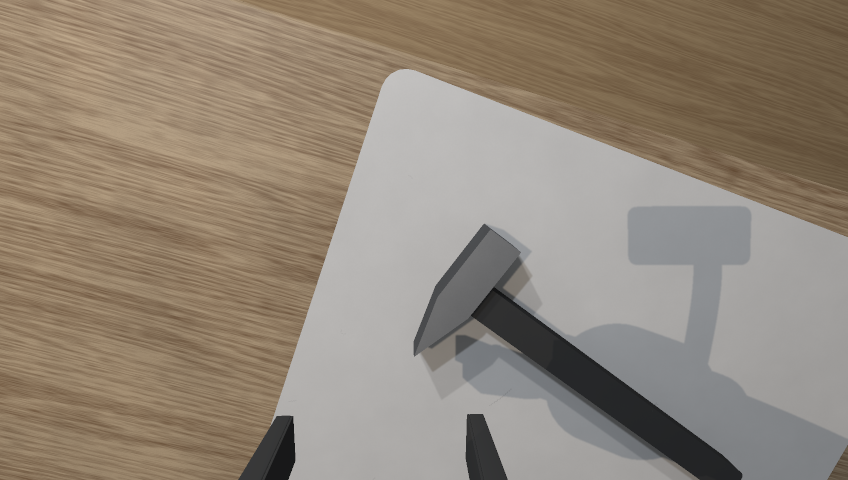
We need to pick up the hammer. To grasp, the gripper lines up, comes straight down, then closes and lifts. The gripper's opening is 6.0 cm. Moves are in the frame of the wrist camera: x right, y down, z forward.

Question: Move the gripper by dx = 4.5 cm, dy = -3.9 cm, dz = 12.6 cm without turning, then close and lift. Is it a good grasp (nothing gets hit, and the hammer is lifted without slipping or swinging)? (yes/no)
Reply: yes

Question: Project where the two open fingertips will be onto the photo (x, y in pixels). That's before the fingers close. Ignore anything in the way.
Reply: (423, 287) and (517, 287)

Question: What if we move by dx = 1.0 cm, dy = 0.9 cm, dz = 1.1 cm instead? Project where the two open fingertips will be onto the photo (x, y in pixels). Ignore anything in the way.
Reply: (329, 448) and (488, 446)

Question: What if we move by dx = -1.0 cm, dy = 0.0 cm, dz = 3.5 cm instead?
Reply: (295, 402) and (435, 401)

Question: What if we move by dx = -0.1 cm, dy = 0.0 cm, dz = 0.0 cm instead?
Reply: (291, 438) and (462, 436)
